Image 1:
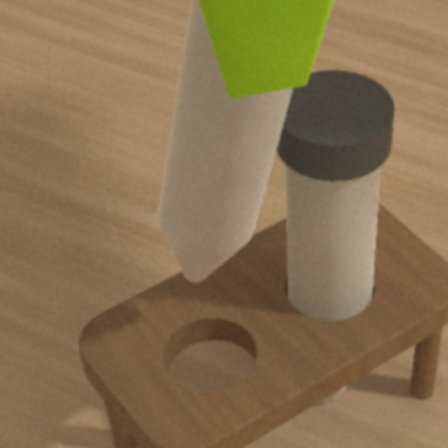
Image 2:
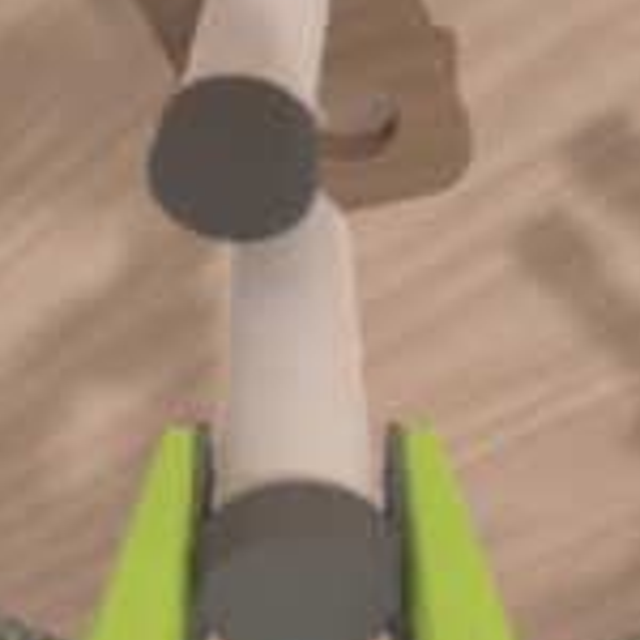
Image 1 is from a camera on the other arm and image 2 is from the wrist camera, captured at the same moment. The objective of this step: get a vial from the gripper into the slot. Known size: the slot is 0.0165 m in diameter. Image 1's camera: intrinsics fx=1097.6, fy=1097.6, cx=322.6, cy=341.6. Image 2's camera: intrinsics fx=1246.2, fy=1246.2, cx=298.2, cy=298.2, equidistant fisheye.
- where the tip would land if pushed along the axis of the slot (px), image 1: (200, 325)
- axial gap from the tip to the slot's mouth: 13.6 mm

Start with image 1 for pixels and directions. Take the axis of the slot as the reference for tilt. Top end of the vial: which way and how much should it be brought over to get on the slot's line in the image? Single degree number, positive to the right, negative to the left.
-12°

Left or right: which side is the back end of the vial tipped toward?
Right
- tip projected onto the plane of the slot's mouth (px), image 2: (295, 118)
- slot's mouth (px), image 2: (341, 119)

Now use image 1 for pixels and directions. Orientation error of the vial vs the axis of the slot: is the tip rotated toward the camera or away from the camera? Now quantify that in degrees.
5° away

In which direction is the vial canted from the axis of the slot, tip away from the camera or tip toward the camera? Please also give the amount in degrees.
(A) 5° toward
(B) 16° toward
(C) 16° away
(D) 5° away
D
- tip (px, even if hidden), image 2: (285, 180)
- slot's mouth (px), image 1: (210, 353)
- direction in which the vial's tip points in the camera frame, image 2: [-0.02, -0.60, 0.80]
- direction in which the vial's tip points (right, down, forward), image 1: [-0.23, 0.58, 0.78]
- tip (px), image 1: (194, 273)
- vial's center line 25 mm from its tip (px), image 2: (289, 287)
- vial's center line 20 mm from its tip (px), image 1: (212, 192)

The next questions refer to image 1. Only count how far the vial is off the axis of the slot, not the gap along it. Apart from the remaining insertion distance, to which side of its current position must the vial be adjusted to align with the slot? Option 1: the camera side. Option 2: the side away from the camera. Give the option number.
1

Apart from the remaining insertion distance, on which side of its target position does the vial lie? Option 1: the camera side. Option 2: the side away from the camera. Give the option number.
2
